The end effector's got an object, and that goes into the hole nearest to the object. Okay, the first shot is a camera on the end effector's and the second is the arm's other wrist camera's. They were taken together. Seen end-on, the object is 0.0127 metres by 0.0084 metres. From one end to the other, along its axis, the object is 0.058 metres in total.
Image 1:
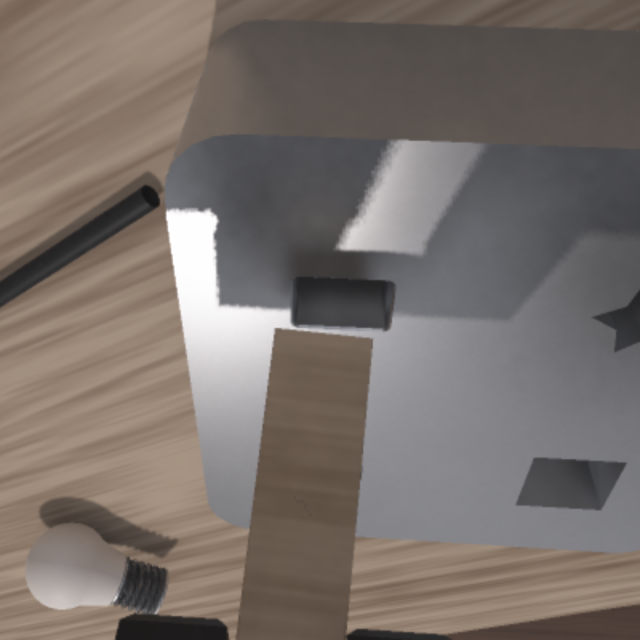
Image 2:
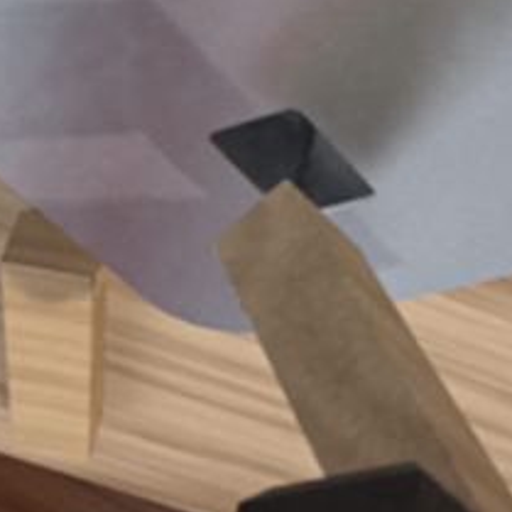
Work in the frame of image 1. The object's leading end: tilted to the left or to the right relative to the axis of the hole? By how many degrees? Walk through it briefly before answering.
Leading end at (324, 337)
30 mm back along its center line: (298, 578)
If it were straight, that would be at (314, 555)
The difference has a component of 18.8 px to the left
At about 8.87 px/mm, that's 18.8 / 8.87 = 2.1 mm
Its rear end leans asin(2.1 / 30) = 4° that way, so its leading end points to the right
So: right, 4 degrees

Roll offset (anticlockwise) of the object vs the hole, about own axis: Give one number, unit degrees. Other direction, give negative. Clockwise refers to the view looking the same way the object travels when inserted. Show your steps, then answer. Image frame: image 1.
Across its leading end, its midline runs from (277, 332) to (371, 343)
Matched to the hole, that would run from (277, 332) to (371, 343)
So it's rolled about 0°
So: 0

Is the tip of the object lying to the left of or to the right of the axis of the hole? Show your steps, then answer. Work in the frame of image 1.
Leading end at (324, 337), hole at (341, 305)
Gap along the axis ≈ 6.9 mm
Pushed straight in, it lands at (325, 301)
Its miss has a component of 16.1 px to the left
Scale that way ≈ 7.11 px/mm
Offset = 16.1 / 7.11 = 2.3 mm
So: left

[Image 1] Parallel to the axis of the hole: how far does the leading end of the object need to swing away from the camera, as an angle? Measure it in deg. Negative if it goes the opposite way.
34

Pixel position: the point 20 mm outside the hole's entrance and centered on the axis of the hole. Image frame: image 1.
(339, 422)

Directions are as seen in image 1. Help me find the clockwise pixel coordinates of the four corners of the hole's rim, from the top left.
(292, 277), (394, 282), (388, 330), (292, 326)

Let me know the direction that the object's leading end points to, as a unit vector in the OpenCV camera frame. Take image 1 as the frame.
[0.12, -0.96, 0.25]

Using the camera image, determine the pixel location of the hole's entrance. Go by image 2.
(293, 167)

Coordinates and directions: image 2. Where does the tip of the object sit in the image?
(288, 246)

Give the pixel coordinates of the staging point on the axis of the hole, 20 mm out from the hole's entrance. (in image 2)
(249, 368)

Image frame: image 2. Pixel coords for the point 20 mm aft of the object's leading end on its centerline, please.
(377, 406)

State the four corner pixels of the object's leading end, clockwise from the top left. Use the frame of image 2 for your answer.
(209, 243), (286, 178), (360, 249), (290, 310)

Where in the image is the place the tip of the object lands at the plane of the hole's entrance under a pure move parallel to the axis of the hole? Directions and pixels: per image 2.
(301, 182)

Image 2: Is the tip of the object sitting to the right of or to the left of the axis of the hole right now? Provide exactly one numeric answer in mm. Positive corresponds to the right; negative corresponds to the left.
1.0

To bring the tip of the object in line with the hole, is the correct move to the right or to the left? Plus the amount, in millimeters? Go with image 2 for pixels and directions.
left, 1.0 mm
